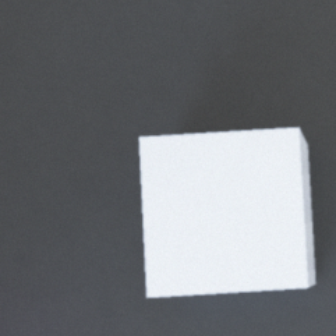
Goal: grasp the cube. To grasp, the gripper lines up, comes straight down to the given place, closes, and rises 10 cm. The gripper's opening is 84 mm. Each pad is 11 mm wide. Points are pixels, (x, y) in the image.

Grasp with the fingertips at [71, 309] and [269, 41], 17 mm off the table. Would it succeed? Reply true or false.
false
